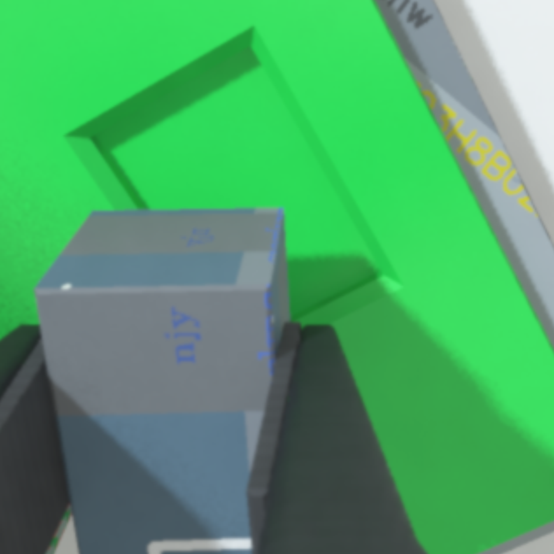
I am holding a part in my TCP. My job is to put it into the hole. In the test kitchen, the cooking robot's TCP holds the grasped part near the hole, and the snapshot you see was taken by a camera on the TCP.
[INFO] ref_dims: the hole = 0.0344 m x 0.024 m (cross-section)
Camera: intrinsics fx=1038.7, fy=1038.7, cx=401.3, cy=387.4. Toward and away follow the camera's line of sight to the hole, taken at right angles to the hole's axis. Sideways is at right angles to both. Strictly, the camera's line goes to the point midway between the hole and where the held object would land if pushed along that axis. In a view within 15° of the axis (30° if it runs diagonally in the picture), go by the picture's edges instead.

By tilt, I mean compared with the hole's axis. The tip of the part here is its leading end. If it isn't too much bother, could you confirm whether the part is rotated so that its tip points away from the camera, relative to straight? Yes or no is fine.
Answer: Yes
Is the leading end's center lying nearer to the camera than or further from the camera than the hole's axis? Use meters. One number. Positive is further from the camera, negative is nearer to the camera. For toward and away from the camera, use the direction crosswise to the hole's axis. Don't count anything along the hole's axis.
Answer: 0.0144
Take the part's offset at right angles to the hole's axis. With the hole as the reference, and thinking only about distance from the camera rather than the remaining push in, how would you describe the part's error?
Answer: Further from the camera than the target
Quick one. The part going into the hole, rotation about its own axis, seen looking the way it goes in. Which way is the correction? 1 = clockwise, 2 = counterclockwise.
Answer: 2
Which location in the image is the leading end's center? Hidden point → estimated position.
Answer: (201, 333)
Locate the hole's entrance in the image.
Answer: (240, 214)
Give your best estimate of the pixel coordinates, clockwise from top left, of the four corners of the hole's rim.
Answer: (85, 142), (248, 48), (384, 281), (232, 357)
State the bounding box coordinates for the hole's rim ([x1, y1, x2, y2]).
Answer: [85, 48, 384, 357]
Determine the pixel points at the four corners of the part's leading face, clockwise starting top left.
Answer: (97, 212), (280, 209), (293, 441), (128, 446)
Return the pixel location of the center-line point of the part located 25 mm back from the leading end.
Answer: (172, 425)
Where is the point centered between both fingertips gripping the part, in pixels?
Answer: (185, 390)
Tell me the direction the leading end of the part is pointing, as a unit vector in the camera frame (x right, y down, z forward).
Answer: [-0.05, -0.44, 0.90]
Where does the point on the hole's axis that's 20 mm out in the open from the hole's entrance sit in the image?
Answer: (219, 271)
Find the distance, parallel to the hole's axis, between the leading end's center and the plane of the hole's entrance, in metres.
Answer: 0.0079 m
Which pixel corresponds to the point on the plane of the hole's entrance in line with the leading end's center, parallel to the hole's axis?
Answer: (209, 309)
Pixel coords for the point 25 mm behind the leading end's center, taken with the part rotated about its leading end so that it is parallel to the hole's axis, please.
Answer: (166, 432)
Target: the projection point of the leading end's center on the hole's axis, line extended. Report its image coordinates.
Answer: (232, 234)
